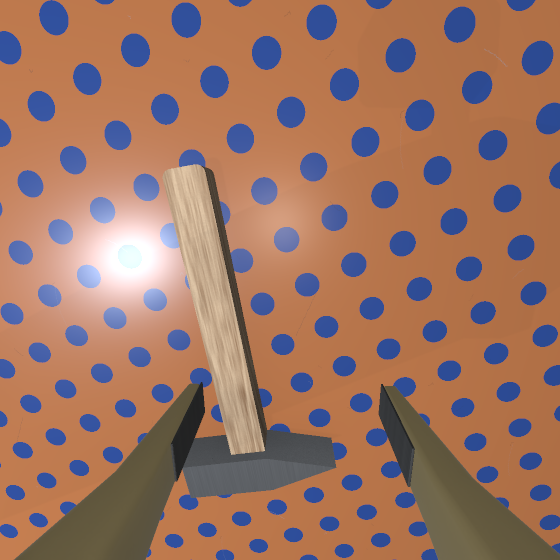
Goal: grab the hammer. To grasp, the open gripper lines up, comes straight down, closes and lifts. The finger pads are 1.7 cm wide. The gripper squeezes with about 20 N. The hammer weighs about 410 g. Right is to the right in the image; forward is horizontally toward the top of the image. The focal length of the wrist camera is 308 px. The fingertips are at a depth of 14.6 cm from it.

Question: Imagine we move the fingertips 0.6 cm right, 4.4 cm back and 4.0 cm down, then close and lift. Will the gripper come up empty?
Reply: Yes
